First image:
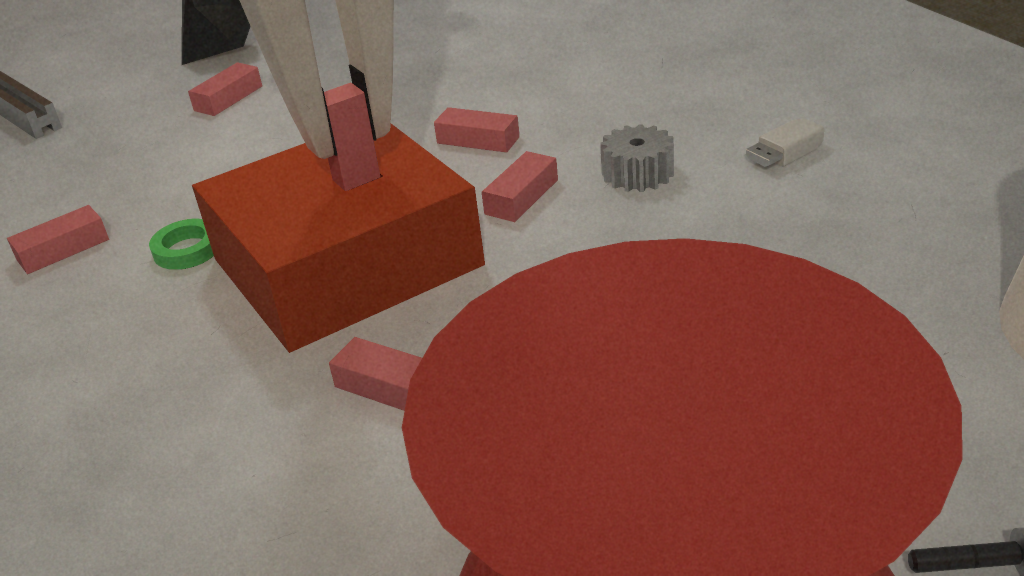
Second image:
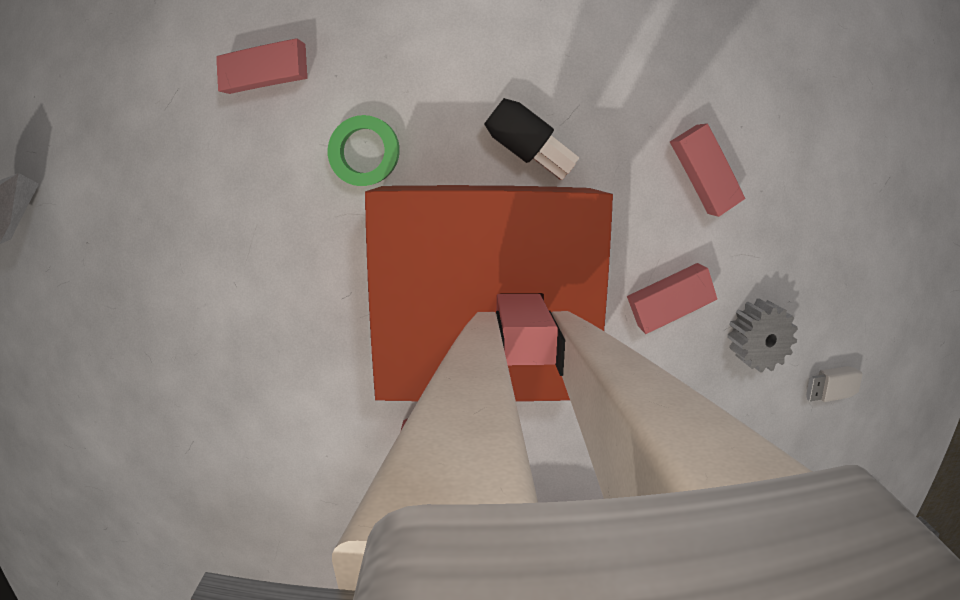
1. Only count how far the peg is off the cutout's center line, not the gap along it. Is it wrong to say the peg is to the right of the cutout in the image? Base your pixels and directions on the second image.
Yes
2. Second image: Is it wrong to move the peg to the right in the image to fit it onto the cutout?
No
